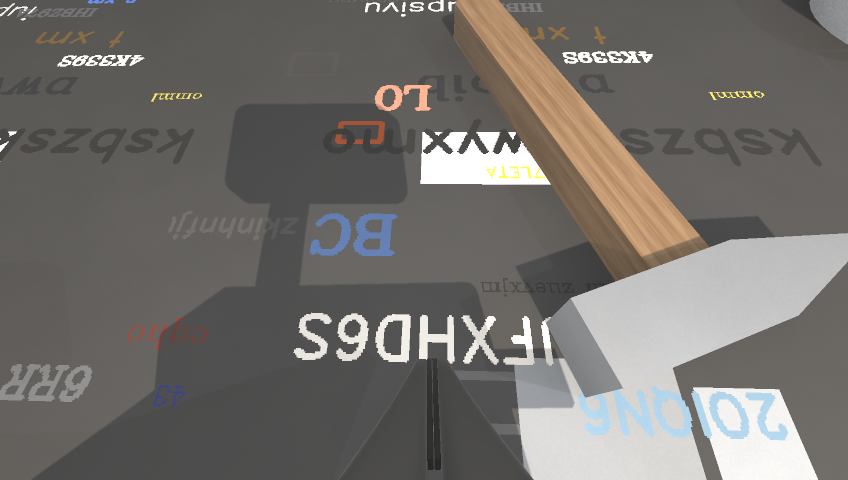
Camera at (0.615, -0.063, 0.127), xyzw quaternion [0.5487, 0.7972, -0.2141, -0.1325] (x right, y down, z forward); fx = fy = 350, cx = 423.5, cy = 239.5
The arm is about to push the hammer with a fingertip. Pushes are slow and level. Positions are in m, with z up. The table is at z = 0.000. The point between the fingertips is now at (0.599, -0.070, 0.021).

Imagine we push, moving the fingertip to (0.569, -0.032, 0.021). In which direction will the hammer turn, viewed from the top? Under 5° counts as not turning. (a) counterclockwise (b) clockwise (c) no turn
c
